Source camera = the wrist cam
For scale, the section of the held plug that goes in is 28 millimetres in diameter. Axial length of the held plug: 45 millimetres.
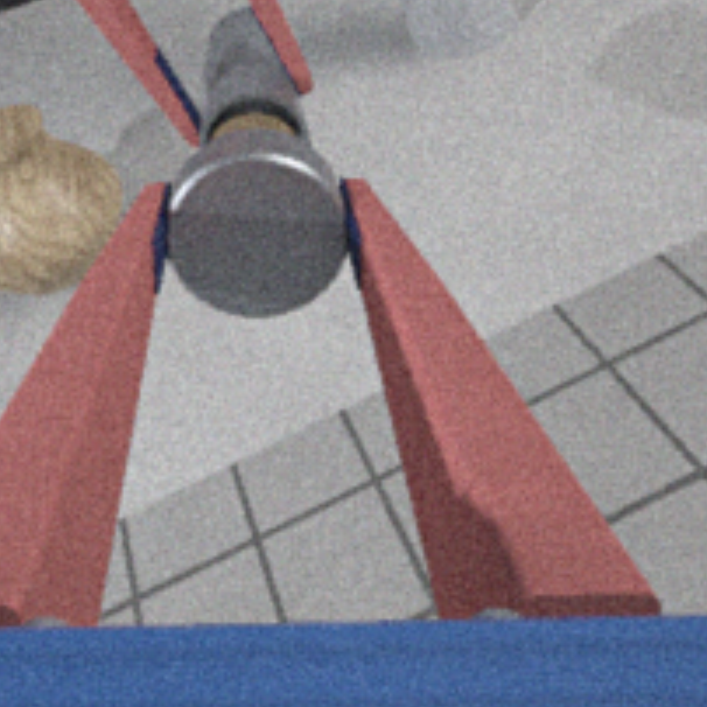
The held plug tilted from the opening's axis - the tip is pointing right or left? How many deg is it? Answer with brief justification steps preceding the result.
Tip at [254, 159]
30 mm back along its center line: [255, 209]
If it were straight, that would be at [255, 209]
The difference has a component of 0.0 px right
At about 4.4 px/mm, that's 0.0 / 4.4 = 0.0 mm
Its back end leans asin(0.0 / 30) = 0° that way
So: 0°
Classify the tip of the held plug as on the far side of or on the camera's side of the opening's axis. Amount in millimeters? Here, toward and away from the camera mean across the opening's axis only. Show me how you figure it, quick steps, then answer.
Tip at [254, 159], opening at [254, 146]
Gap along the axis ≈ 21.7 mm
Pushed straight in, it lands at [253, 130]
Its miss has a component of 15.9 px towards the camera
Scale that way ≈ 3.25 px/mm
Offset = 15.9 / 3.25 = 4.9 mm
So: camera's side, 4.9 mm
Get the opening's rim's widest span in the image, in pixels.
100 px
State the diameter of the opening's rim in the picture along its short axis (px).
92 px
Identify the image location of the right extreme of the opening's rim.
[304, 144]
